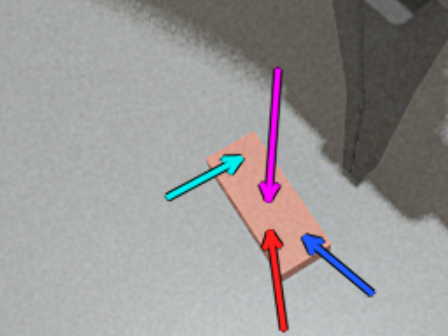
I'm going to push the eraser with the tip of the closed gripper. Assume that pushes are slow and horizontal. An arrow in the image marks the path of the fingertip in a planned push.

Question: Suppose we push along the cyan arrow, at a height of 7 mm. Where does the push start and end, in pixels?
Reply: From [168, 197] to [239, 158]

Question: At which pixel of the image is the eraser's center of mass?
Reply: [267, 205]

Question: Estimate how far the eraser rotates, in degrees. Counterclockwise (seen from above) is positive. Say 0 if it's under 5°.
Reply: -27
